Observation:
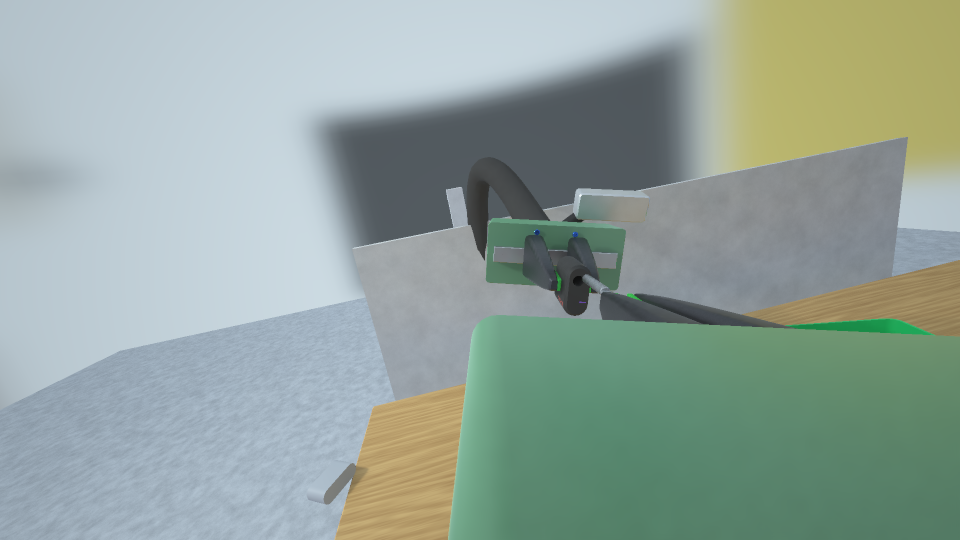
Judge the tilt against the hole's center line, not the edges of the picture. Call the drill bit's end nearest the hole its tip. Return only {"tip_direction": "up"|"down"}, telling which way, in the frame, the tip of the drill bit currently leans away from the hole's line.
{"tip_direction": "down"}
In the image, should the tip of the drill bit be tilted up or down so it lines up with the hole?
up
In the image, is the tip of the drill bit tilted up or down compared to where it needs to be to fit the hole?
down
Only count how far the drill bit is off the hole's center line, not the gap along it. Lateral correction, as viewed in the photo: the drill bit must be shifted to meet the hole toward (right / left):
Left
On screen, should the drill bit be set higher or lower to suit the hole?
lower
